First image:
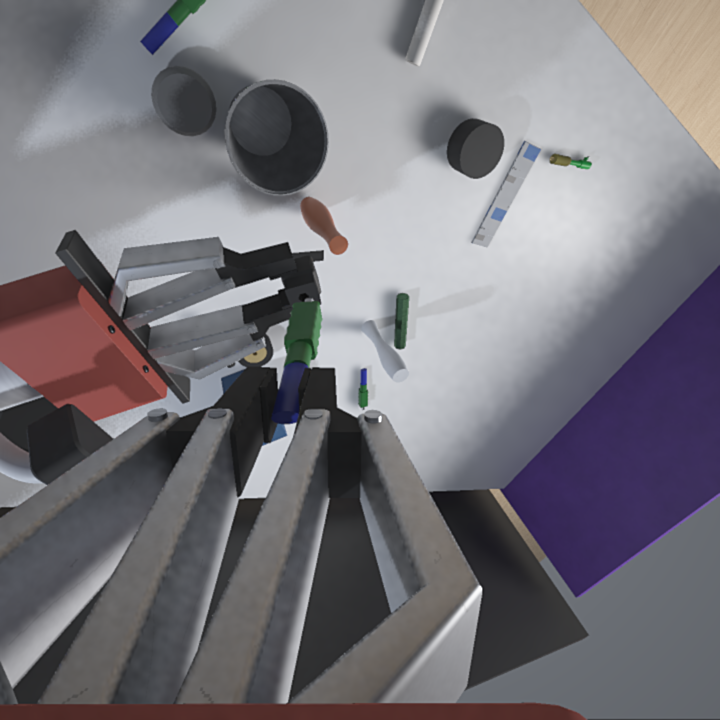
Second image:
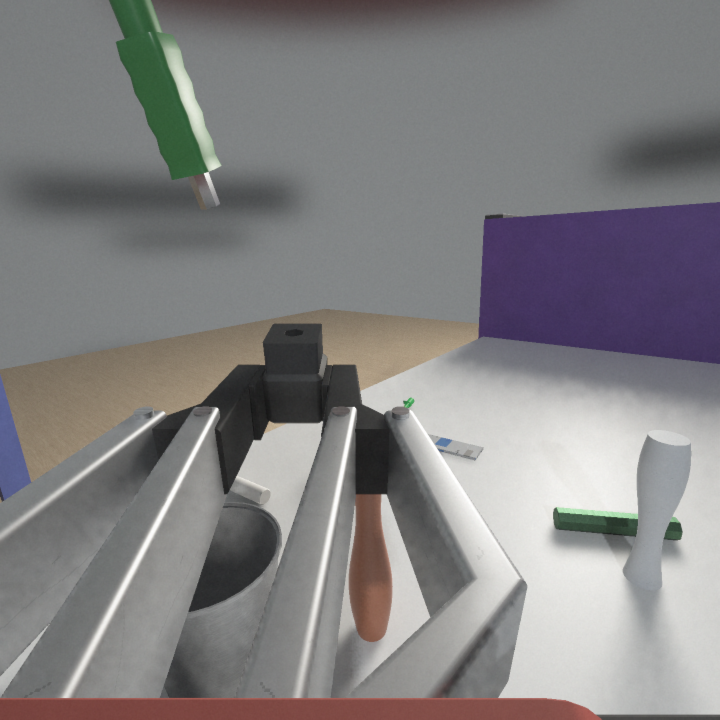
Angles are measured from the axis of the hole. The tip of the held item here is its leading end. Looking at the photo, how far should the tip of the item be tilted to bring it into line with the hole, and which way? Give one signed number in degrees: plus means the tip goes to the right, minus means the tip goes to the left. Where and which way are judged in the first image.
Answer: -10°
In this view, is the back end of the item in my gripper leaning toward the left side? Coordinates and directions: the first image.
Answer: Yes
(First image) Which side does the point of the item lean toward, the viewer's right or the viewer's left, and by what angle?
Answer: The viewer's right, 10°
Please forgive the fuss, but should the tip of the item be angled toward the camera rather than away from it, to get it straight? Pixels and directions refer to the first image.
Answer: Yes
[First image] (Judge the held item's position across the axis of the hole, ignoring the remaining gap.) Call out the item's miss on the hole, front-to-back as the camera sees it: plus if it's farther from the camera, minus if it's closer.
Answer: -24.3 mm
